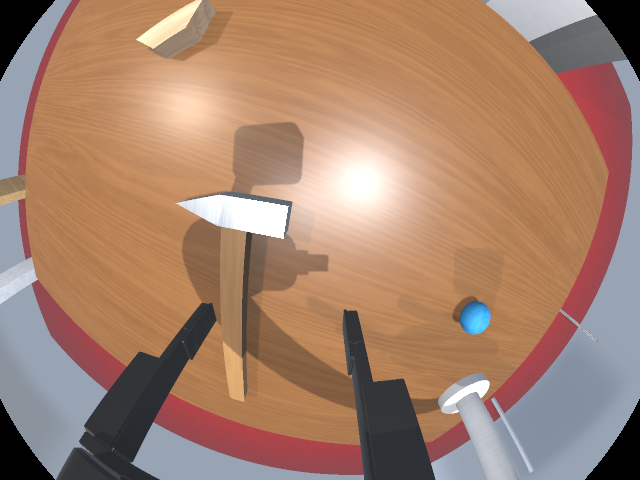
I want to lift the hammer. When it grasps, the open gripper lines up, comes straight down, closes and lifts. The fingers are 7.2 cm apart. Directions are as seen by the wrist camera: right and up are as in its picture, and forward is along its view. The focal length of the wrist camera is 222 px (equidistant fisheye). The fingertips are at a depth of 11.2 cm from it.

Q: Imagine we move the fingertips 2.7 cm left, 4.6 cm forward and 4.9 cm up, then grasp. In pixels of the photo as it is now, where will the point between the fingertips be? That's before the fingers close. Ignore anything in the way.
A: (251, 228)

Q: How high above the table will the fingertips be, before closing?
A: 1.5 cm

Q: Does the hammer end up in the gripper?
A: Yes

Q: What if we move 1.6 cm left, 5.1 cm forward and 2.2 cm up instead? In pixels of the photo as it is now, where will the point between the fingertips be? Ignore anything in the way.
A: (266, 265)

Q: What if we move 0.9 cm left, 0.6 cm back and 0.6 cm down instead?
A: (256, 330)

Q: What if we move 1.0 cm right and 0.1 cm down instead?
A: (294, 319)

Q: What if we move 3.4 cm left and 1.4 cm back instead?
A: (206, 320)
